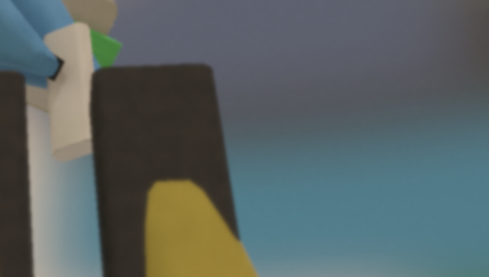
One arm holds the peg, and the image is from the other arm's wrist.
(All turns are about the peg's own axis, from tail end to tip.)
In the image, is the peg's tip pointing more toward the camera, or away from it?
toward
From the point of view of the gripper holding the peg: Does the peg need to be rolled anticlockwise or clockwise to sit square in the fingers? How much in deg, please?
24° clockwise
